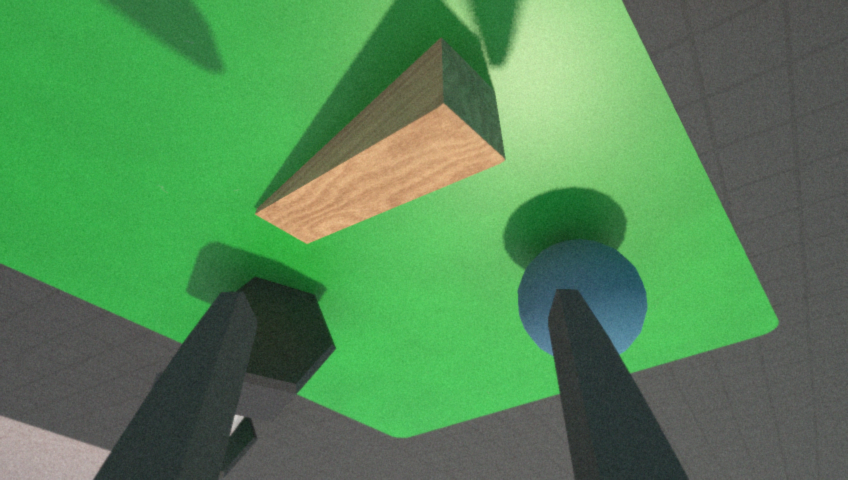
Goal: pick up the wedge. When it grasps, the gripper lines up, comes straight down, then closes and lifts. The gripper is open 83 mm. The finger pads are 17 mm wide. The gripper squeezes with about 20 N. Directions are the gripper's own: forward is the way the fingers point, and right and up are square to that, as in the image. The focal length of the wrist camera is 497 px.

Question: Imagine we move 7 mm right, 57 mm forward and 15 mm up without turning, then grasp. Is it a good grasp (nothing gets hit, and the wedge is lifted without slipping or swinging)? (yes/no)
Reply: yes
